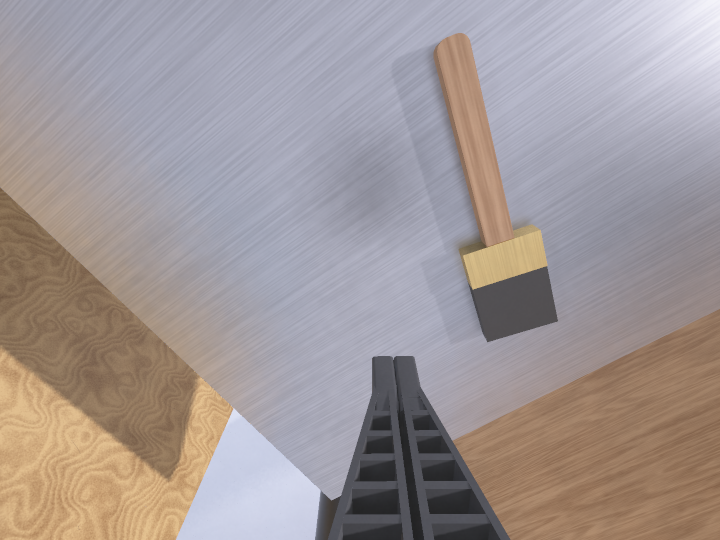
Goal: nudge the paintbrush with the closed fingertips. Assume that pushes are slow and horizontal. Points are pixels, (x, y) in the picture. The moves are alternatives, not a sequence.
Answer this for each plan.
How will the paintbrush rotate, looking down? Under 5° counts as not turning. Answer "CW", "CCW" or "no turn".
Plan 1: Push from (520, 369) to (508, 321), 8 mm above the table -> no turn
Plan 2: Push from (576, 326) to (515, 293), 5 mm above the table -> CW
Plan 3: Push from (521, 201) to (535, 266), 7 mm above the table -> CW
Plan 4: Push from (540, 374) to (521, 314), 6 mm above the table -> no turn
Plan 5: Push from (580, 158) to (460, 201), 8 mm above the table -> CCW
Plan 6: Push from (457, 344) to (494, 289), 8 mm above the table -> CCW
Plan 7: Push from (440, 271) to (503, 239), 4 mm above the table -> CCW
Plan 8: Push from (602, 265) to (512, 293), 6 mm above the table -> CW
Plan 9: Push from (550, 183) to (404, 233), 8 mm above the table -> CCW
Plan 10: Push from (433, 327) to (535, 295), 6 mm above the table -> CCW
